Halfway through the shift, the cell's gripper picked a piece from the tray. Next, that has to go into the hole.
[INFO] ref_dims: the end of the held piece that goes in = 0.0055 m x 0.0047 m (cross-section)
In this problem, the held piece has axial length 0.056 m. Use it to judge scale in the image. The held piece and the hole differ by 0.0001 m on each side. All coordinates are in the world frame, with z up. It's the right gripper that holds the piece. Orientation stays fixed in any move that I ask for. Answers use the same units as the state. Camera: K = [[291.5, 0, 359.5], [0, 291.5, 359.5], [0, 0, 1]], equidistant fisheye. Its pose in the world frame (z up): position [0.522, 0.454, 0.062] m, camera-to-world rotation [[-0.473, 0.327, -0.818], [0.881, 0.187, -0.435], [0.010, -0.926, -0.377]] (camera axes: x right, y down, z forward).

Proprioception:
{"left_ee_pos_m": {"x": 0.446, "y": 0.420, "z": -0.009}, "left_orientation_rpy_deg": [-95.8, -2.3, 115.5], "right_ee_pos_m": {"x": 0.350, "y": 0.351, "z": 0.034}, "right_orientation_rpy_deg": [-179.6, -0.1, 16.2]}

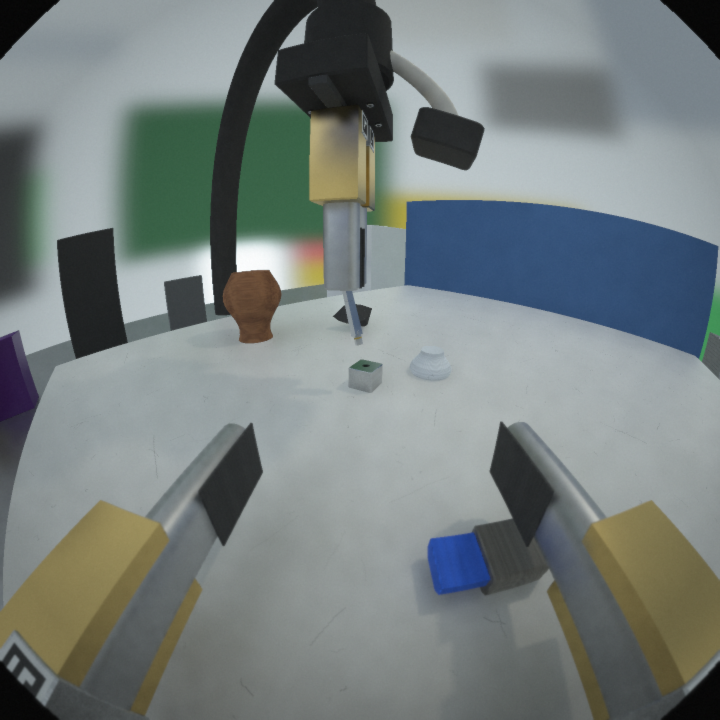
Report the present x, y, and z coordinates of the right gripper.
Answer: {"x": 0.350, "y": 0.351, "z": 0.034}
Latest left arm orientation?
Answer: [-95.8, -2.3, 115.5]
